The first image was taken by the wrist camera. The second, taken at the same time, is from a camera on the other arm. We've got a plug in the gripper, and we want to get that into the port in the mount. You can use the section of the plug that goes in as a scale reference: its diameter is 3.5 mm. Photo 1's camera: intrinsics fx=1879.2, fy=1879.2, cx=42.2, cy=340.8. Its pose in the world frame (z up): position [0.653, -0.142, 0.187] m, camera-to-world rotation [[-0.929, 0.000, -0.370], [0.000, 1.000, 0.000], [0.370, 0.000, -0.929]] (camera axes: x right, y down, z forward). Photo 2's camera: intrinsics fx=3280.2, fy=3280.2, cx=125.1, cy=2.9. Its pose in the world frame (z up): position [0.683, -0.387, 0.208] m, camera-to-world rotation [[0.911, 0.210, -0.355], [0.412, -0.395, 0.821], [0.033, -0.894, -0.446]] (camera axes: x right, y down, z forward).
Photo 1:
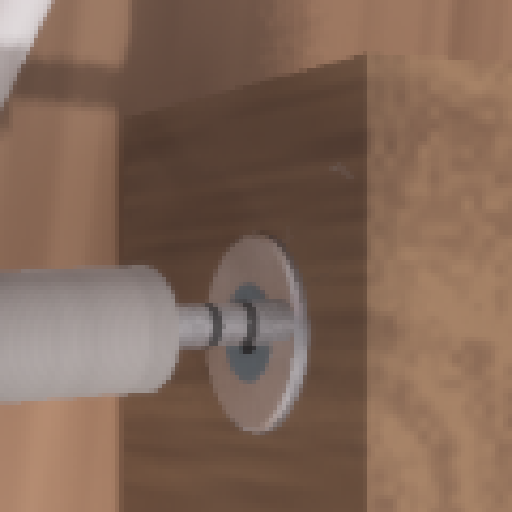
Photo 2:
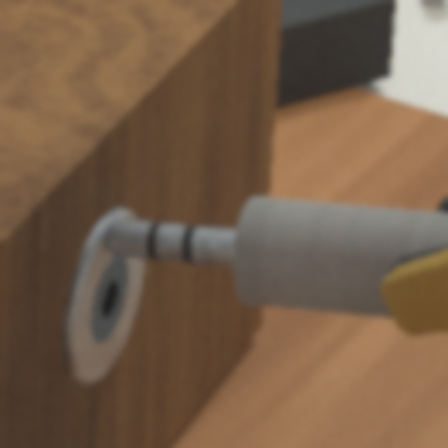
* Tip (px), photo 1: [287, 320]
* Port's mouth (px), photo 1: [248, 332]
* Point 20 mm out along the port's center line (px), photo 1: [30, 332]
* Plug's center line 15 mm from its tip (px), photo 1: [133, 329]
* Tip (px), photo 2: [111, 237]
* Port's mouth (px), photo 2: [109, 299]
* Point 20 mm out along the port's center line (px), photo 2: [305, 351]
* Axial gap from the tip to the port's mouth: 0.3 mm
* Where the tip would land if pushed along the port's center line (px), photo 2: [107, 236]
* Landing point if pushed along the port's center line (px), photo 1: [290, 320]
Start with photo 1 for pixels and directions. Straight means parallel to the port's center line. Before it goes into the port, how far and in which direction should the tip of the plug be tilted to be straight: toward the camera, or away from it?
8.2° toward the camera
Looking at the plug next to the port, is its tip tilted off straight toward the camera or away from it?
Its tip is tilted off away from the camera.
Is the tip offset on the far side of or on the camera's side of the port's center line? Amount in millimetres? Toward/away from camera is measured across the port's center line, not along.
7.4 mm to the camera's side
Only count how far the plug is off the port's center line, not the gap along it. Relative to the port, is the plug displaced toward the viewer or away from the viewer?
Toward the viewer
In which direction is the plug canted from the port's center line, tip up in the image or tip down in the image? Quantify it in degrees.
3.0° up
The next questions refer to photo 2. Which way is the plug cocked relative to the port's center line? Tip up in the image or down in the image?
Down
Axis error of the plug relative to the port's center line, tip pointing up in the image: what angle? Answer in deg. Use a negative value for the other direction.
-8.5
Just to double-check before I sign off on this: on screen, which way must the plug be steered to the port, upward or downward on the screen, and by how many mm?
Downward, 5.6 mm
